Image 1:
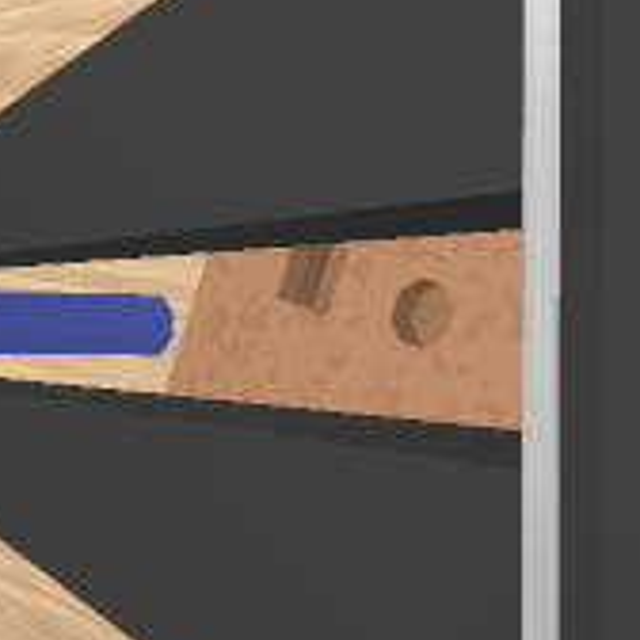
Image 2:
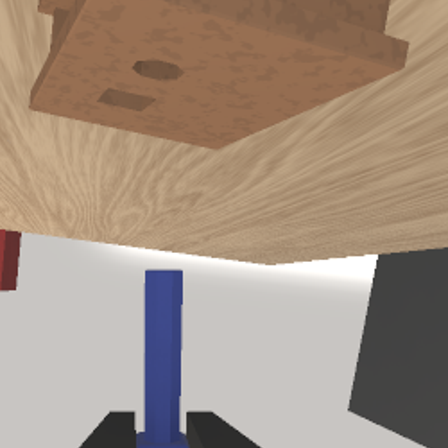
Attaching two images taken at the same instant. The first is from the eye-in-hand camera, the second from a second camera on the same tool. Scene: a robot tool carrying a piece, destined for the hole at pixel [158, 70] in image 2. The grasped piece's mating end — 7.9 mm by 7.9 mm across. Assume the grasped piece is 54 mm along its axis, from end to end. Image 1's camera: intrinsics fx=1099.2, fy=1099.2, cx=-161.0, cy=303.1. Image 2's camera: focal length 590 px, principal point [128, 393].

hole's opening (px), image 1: [421, 313]
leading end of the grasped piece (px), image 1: [156, 324]
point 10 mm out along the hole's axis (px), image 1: [368, 302]
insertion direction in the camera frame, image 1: [0.91, 0.14, 0.39]
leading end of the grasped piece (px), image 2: [163, 269]
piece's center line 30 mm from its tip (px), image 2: [161, 406]
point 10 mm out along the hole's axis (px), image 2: [150, 128]
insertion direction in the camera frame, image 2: [0.12, -0.98, -0.17]
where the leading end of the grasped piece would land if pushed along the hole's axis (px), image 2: [186, 96]
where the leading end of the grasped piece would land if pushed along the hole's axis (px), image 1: [346, 357]

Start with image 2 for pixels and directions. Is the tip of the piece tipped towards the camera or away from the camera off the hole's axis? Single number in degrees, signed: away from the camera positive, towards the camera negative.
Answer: -3

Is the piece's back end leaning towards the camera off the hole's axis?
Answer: no

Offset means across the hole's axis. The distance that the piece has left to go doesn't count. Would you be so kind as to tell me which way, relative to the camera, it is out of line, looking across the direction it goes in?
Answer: Away from the camera

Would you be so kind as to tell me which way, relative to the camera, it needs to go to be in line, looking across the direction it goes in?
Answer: Toward the camera

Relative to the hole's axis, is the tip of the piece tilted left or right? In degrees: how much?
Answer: left, 7 degrees

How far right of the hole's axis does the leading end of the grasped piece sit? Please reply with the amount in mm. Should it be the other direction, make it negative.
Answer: 6.1

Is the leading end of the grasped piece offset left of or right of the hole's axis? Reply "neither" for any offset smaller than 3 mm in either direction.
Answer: right
